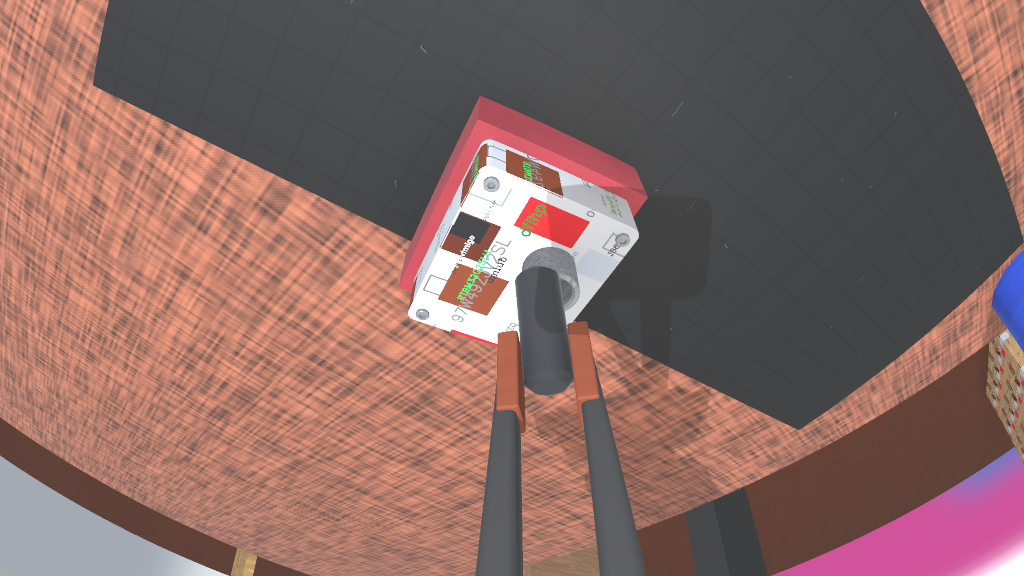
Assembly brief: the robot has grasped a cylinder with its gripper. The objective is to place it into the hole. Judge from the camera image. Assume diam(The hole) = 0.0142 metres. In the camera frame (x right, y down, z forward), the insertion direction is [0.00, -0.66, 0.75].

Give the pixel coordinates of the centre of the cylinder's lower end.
(536, 275)
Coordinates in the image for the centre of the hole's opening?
(551, 295)
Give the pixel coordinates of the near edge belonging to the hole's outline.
(550, 279)
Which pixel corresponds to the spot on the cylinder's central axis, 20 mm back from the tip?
(543, 329)
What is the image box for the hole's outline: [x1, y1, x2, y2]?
[531, 279, 572, 310]
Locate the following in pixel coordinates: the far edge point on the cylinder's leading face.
(537, 285)
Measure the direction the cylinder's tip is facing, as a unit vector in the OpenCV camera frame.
[-0.06, -0.80, 0.60]
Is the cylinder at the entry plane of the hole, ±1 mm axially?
no
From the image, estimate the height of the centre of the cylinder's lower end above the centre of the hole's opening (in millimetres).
6
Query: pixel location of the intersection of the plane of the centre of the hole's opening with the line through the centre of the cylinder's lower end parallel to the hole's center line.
(535, 263)
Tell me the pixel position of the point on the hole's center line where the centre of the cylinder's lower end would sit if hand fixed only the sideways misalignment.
(553, 307)
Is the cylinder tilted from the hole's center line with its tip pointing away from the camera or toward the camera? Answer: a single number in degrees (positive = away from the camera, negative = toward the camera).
-12
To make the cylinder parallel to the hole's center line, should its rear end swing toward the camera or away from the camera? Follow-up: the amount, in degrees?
12° toward
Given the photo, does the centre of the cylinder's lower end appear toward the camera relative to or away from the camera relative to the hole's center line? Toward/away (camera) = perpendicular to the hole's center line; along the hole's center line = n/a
toward
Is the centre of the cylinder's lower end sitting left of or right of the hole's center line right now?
left
